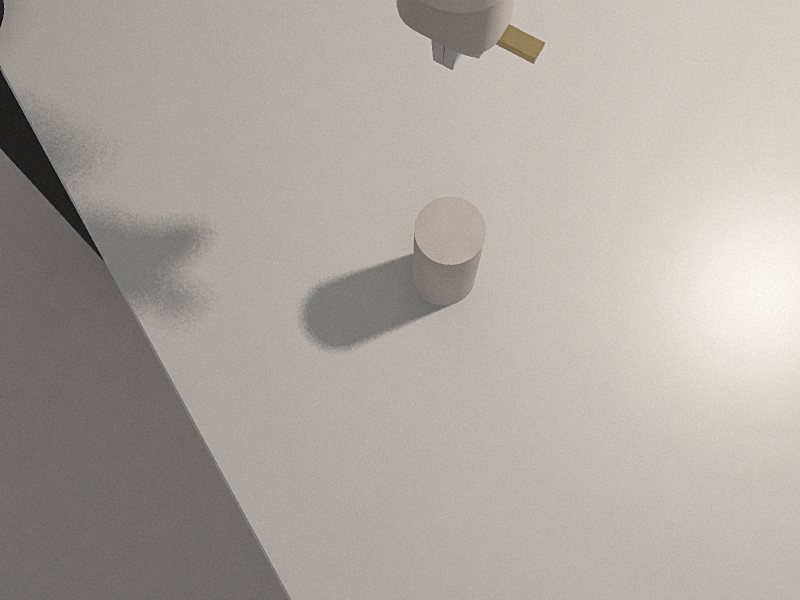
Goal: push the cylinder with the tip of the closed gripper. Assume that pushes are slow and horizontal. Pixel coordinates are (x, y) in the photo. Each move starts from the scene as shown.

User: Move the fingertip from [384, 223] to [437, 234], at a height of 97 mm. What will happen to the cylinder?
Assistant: It starts to tip over.

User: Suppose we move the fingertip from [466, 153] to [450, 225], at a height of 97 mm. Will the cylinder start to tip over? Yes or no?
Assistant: Yes
